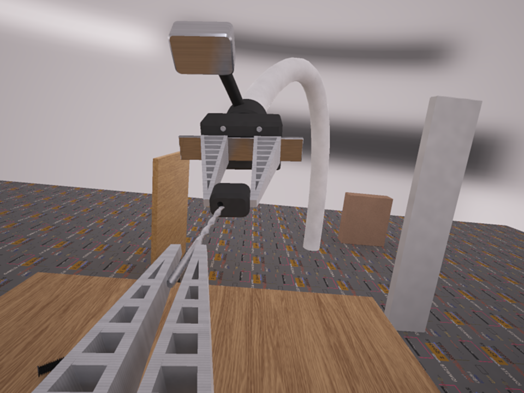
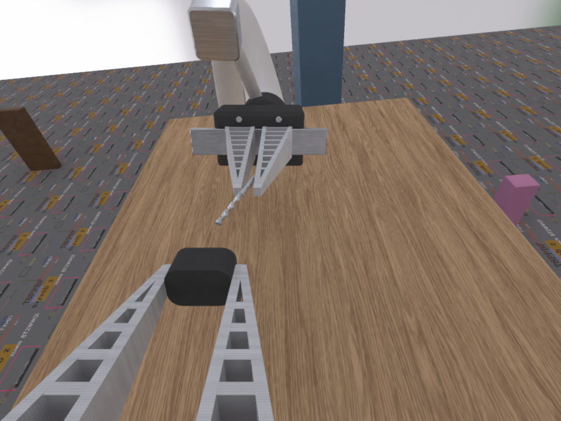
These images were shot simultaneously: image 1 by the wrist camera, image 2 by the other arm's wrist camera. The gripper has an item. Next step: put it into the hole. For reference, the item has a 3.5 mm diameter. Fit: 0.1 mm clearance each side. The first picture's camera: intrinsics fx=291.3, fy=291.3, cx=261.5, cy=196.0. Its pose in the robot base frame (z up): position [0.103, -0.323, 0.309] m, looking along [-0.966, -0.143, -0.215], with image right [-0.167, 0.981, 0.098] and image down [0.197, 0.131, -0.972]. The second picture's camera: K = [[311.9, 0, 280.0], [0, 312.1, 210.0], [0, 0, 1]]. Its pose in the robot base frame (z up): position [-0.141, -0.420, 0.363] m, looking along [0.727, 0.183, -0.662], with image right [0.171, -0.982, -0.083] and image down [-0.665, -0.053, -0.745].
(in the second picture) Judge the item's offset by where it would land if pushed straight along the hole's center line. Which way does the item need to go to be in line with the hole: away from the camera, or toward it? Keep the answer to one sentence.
It needs to go away from the camera.

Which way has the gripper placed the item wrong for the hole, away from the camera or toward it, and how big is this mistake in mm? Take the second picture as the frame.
Toward the camera, 5.4 mm.

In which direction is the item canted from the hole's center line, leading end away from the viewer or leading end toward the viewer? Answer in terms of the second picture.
Away

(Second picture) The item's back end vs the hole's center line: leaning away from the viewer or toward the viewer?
Toward

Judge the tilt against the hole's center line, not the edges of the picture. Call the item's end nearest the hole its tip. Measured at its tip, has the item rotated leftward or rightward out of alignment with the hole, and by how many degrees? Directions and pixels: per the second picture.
Leftward, 11°

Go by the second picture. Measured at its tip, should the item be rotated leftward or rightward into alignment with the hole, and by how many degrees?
Rightward, 11°

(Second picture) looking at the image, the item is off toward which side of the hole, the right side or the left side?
the left side

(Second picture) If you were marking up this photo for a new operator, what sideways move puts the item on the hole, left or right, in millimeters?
Right, 5.5 mm

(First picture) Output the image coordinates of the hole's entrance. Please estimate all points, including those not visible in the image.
(220, 204)

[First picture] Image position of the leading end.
(221, 207)

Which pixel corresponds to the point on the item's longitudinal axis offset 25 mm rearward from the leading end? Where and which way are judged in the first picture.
(204, 232)

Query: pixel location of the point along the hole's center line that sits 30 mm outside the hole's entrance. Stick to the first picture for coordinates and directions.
(212, 232)

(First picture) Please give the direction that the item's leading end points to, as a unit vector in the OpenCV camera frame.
[0.20, -0.44, 0.87]

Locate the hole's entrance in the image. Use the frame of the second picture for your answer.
(220, 257)

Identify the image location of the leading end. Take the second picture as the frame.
(218, 223)

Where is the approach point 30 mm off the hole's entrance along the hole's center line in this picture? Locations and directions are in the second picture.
(231, 222)

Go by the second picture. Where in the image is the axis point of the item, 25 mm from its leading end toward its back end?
(236, 200)

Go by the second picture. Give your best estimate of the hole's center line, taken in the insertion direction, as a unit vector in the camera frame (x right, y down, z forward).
[0.00, 0.45, -0.89]

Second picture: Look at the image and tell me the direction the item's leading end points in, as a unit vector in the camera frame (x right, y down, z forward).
[-0.20, 0.45, -0.87]

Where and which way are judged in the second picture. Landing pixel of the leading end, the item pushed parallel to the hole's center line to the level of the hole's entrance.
(211, 243)

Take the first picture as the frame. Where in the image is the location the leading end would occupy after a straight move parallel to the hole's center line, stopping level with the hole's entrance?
(225, 194)

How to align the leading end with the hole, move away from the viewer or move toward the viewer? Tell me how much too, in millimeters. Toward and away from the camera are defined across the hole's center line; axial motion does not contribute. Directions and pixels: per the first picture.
7.6 mm away
